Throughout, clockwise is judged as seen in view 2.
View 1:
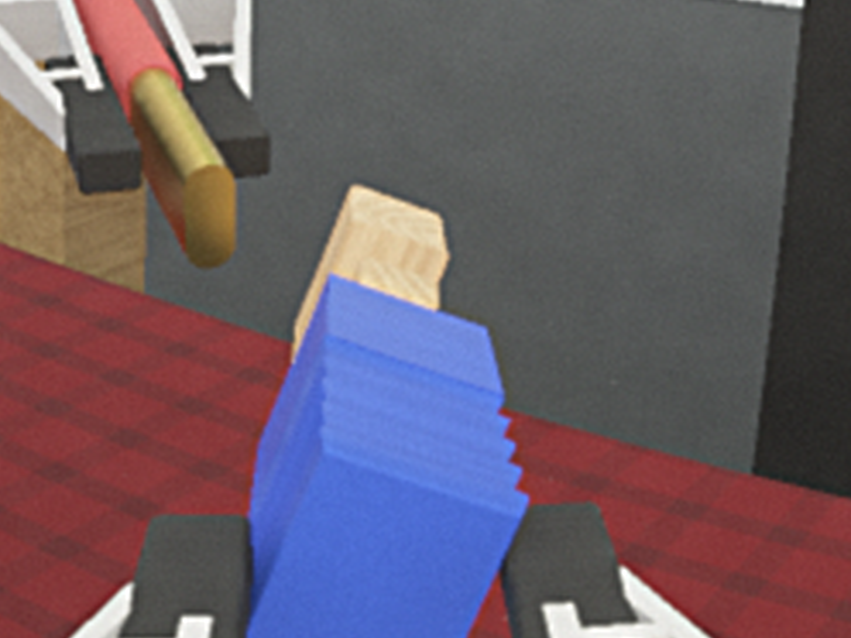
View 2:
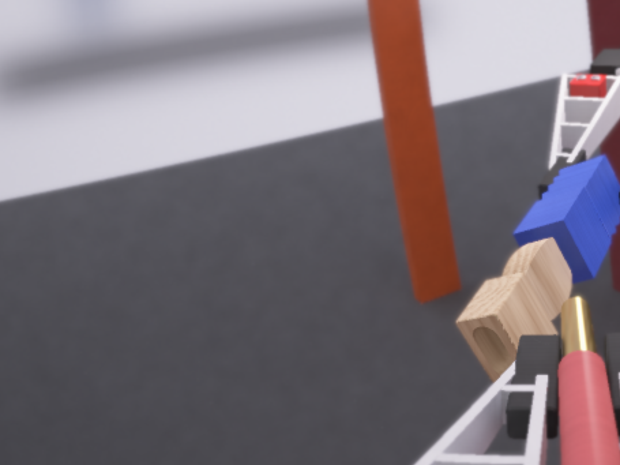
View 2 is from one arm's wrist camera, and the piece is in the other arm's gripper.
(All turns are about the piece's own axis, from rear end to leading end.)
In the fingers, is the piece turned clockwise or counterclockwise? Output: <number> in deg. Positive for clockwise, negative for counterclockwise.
-23
